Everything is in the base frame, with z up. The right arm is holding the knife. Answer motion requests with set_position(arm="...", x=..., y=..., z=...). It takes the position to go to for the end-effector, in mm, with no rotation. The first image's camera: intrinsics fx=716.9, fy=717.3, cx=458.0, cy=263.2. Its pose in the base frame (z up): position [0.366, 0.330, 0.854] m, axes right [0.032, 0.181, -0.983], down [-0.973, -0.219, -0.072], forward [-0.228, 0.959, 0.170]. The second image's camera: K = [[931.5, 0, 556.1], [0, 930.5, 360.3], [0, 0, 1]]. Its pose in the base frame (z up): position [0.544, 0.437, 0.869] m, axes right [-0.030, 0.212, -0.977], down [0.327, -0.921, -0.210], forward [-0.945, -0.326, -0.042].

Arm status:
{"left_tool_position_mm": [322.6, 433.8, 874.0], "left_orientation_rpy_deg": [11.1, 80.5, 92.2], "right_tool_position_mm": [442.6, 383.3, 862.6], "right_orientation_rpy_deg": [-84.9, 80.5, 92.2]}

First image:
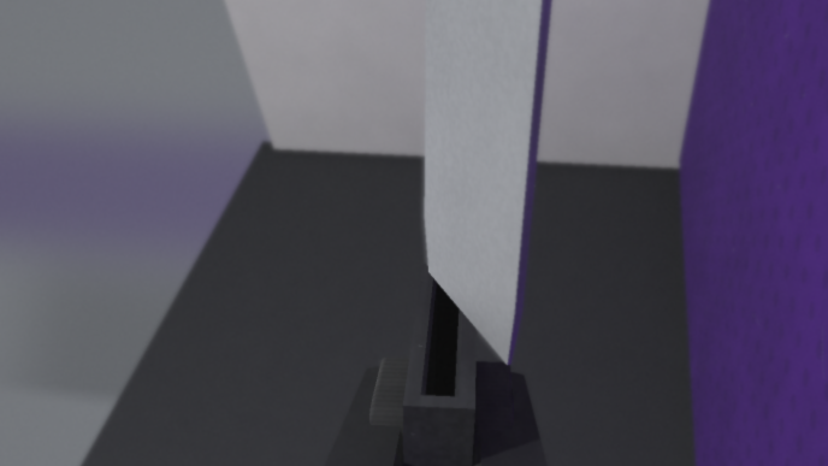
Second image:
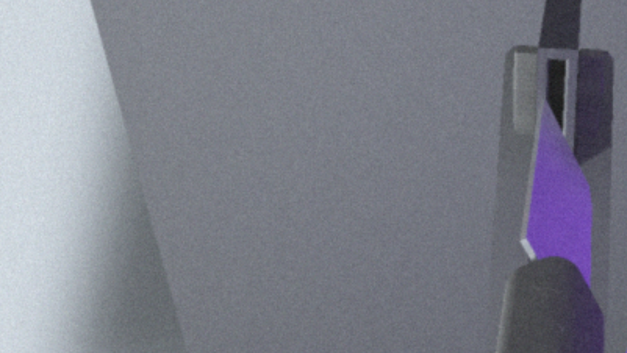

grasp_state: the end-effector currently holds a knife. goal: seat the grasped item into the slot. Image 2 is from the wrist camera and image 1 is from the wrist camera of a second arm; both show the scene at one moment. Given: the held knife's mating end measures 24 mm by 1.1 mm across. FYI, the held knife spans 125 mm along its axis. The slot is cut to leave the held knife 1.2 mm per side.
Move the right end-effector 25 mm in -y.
set_position(arm="right", x=442.6, y=358.3, z=862.6)
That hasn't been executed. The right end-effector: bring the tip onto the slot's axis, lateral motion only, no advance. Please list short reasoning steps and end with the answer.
Now at [442.6, 383.3, 862.6]
Move by [1.0, 2.5, 3.2]
x: 442.6 + 1.0 = 443.6
y: 383.3 + 2.5 = 385.8
z: 862.6 + 3.2 = 865.8
Answer: set_position(arm="right", x=443.6, y=385.8, z=865.8)
